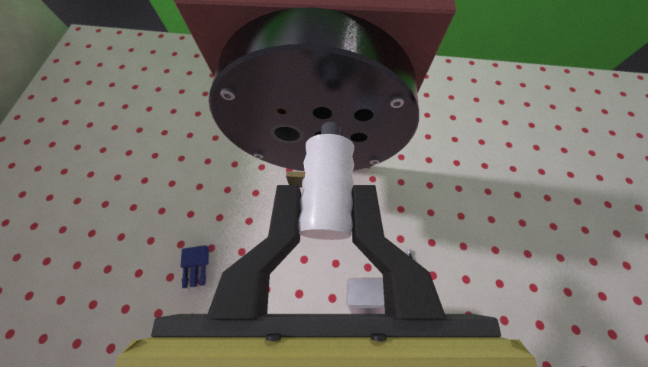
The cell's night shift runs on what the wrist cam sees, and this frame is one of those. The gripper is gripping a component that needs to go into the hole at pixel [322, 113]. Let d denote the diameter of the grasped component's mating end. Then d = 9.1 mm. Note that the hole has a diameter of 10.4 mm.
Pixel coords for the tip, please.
(331, 127)

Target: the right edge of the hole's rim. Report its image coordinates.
(332, 114)

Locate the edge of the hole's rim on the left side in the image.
(312, 112)

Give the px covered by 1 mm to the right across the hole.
1.9

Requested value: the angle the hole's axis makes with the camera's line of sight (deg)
53°

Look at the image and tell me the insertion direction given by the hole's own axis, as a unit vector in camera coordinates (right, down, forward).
[0.06, -0.92, 0.38]

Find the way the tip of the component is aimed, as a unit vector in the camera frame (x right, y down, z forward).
[0.06, -0.92, 0.38]

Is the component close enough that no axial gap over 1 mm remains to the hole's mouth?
No

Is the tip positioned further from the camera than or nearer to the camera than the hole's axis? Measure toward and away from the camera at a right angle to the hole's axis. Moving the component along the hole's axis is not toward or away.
Nearer

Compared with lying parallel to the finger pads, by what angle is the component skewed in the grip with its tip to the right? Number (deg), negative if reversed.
3
